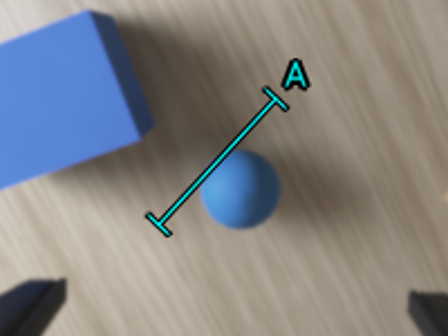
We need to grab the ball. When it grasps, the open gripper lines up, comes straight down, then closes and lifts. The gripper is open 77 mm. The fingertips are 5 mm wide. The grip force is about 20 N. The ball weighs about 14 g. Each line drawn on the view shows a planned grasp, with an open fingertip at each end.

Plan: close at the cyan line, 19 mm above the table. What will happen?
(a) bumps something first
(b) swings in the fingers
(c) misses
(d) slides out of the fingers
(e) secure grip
d
